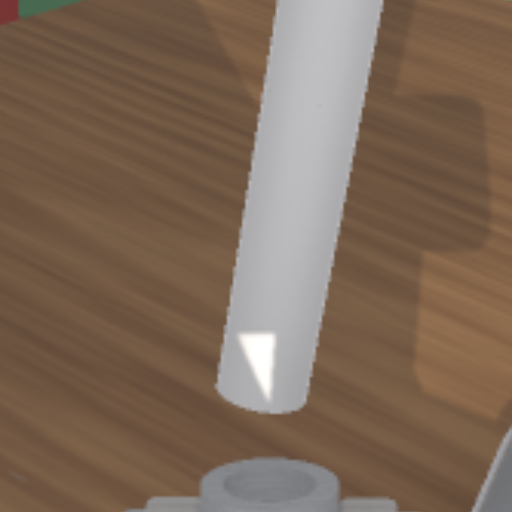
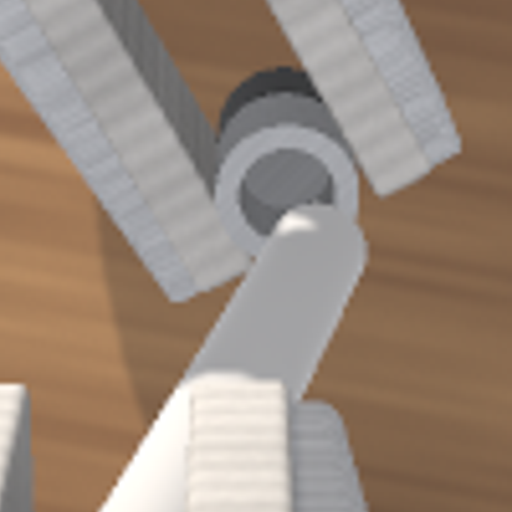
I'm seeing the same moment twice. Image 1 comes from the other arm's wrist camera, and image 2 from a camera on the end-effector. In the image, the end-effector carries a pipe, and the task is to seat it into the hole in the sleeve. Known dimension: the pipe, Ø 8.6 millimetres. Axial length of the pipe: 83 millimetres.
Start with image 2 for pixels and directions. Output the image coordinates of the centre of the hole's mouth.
(287, 195)
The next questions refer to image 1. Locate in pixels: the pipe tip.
(261, 392)
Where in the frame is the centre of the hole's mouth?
(270, 483)
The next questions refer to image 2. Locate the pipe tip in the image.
(318, 249)
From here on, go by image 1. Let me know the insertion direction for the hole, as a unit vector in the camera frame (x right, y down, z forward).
[-0.03, 0.91, 0.41]
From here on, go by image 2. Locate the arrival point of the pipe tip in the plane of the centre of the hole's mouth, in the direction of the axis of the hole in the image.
(316, 223)
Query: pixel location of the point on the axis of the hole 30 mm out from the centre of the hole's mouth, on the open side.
(294, 301)
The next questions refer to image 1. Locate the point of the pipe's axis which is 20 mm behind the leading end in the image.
(296, 190)
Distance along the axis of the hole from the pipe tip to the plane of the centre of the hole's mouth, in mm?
7.9 mm
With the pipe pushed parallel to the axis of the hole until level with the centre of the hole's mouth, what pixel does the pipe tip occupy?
(261, 469)
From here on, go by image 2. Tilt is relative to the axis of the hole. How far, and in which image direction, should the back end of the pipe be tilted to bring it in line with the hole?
11° to the right
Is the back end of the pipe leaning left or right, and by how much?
Left, 11°
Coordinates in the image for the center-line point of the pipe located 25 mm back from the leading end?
(267, 344)
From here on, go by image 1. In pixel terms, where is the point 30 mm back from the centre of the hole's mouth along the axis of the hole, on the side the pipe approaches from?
(268, 166)
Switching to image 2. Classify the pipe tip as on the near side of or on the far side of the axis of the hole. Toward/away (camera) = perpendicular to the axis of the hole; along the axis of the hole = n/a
Far side
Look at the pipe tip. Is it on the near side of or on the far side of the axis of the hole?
Far side
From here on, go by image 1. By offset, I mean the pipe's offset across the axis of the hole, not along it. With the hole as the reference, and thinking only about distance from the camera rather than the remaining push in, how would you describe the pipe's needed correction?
Closer to the camera
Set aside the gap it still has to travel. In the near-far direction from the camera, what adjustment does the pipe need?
Move it nearer the camera.
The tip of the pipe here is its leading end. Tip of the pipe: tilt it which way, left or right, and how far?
9° to the right
